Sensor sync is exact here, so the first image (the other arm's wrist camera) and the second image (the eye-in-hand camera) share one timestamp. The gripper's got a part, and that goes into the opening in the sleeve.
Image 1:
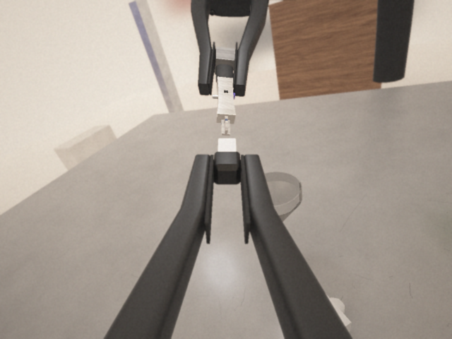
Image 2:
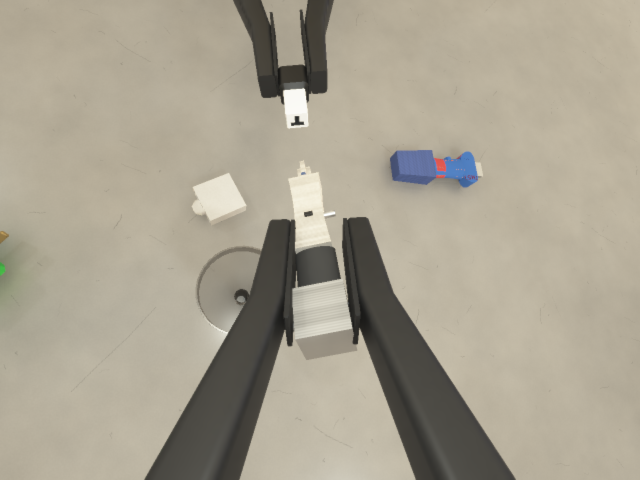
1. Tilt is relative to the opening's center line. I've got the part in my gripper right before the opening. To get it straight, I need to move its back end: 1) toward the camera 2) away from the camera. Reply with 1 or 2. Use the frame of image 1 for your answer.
2
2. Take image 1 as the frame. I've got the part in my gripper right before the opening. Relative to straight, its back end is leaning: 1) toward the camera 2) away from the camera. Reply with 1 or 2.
1
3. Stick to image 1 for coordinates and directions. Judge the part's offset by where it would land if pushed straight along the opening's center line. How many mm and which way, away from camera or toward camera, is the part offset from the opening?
4 mm away from the camera.
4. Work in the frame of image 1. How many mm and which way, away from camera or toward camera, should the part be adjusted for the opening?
4 mm toward the camera.
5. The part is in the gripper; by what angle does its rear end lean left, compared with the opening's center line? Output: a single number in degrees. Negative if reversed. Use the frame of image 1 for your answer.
1
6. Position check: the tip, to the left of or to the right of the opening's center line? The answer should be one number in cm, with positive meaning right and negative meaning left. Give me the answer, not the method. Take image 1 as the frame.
0.0
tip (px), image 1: [226, 132]
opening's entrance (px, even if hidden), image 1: [227, 145]
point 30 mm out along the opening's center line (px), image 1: [226, 116]
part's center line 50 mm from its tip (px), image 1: [224, 74]
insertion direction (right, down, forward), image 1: [0.00, 0.63, -0.77]
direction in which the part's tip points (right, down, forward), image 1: [0.02, 0.86, -0.51]
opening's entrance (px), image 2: [297, 120]
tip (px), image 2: [302, 166]
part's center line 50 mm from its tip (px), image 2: [318, 275]
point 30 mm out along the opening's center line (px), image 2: [304, 189]
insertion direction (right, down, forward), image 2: [-0.11, -0.93, 0.36]
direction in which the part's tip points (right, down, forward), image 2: [-0.12, -0.74, 0.66]
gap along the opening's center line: 1.8 cm
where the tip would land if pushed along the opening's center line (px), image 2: [298, 127]
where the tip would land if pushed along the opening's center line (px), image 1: [226, 151]
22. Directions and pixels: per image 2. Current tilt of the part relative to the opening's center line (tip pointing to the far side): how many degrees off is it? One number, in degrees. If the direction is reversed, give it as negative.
20
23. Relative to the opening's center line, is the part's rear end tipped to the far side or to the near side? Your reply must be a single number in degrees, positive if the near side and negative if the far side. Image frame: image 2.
20
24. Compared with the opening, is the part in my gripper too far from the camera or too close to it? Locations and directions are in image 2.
It's too far from the camera.
